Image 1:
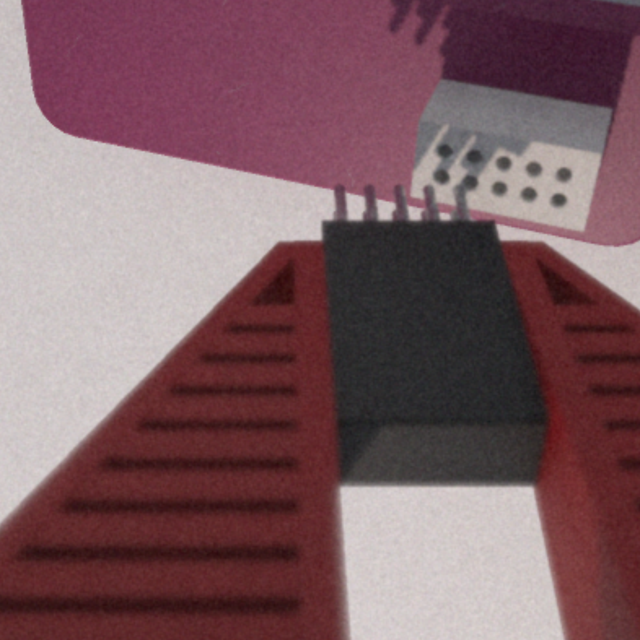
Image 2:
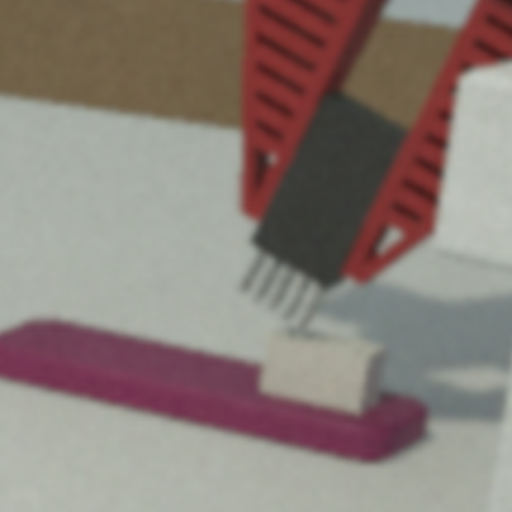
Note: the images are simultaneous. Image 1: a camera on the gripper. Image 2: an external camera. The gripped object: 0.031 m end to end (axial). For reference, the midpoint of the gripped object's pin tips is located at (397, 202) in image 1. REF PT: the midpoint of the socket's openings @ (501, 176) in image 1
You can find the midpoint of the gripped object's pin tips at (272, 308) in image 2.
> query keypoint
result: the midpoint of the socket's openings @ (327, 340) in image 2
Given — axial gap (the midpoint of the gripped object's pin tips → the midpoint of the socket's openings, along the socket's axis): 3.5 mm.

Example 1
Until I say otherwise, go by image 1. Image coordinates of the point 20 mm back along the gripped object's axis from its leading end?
(421, 349)
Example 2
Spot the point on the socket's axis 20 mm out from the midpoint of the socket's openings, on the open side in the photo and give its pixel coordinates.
(449, 313)
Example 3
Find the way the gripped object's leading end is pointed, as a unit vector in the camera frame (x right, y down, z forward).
[0.00, -0.60, 0.80]
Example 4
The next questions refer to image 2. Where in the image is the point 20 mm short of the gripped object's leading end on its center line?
(336, 184)
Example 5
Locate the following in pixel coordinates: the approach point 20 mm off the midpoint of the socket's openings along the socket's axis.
(348, 201)
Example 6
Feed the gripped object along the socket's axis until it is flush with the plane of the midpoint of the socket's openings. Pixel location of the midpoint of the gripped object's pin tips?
(269, 332)
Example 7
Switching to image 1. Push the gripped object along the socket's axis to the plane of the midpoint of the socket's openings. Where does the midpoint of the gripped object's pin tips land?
(407, 182)
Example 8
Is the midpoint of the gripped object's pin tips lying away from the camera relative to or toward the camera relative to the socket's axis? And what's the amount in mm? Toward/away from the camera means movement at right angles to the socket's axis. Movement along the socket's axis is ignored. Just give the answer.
4.3 mm away
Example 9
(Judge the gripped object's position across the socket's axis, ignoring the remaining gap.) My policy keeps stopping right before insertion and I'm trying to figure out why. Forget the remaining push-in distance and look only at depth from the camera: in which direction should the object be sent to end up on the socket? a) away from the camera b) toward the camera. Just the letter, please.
b
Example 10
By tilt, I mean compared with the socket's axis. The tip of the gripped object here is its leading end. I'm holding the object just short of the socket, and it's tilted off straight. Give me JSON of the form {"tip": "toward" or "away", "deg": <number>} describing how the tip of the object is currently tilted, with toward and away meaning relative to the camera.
{"tip": "away", "deg": 6}
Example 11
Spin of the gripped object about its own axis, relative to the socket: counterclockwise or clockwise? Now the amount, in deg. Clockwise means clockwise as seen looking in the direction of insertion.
1° counterclockwise
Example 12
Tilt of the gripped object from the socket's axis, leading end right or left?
left
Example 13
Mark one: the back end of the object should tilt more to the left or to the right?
left
